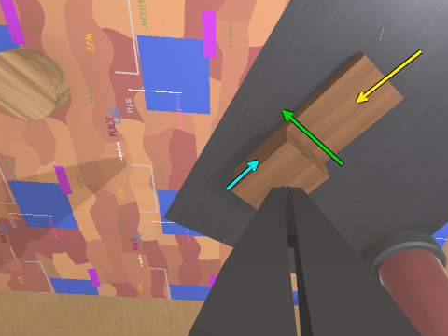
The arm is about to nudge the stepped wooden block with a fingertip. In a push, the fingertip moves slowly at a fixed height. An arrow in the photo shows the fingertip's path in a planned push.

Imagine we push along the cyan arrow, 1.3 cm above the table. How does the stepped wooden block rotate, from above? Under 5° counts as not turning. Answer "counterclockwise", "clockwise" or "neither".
clockwise
